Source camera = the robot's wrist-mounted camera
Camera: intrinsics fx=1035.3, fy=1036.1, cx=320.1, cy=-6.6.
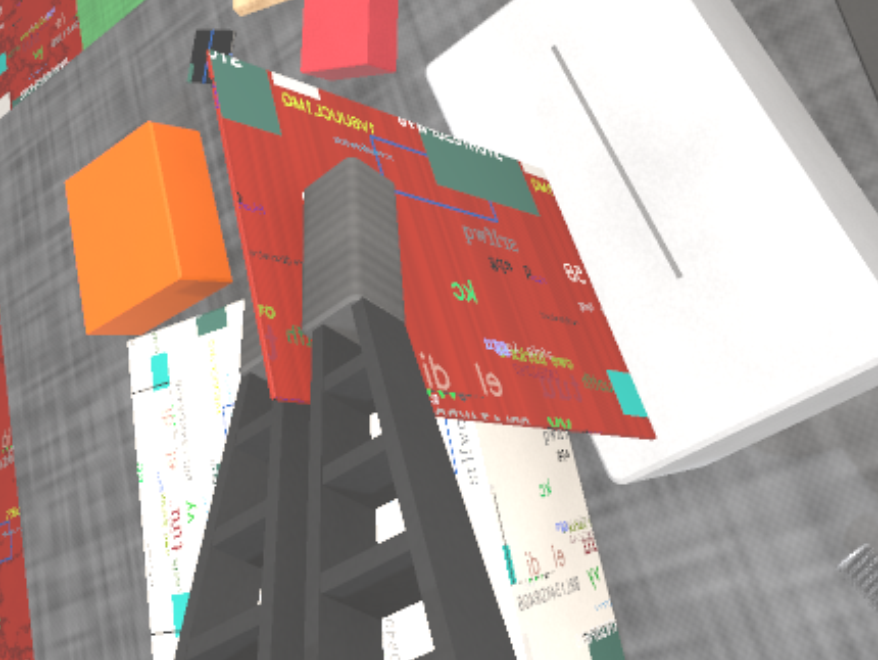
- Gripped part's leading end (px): [593, 292]
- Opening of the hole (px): [612, 153]
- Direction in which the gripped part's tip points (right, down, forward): [0.73, 0.32, 0.61]
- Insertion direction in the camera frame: [0.66, 0.24, 0.72]
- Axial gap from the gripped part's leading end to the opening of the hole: 11.6 mm
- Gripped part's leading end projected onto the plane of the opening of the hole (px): [621, 294]
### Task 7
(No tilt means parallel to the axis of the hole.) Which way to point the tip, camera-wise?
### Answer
Away from the camera.
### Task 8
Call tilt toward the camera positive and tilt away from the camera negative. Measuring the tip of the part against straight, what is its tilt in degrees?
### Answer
+7.3°
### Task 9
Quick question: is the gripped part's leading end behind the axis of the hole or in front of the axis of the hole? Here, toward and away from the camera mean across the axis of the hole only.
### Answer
In front
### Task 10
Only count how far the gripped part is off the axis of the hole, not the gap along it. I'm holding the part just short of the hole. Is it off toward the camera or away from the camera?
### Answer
It's off toward the camera.
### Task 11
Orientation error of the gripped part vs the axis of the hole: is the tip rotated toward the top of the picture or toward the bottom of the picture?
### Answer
Down
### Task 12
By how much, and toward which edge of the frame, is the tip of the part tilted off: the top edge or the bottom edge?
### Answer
4.7° toward the bottom edge
